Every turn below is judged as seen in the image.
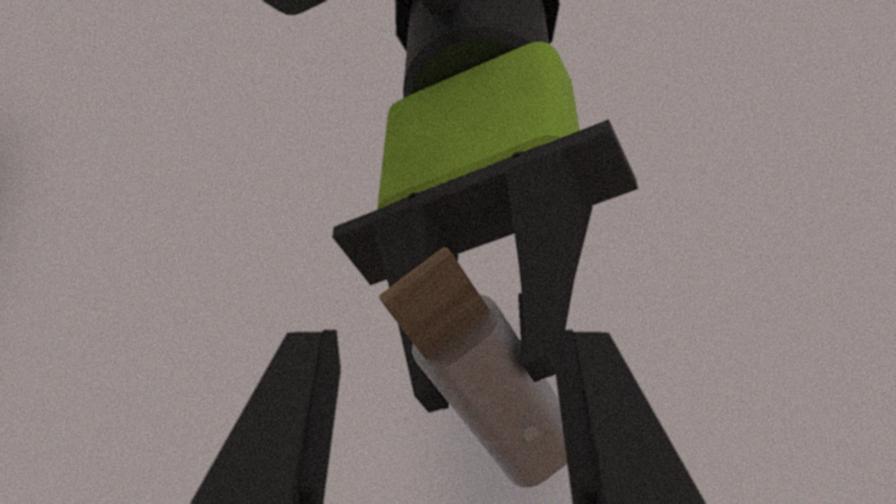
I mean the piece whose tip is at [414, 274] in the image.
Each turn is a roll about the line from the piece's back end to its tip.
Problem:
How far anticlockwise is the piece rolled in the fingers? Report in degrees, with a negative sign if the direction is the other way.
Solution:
28
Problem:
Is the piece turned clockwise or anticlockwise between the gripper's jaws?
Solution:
anticlockwise
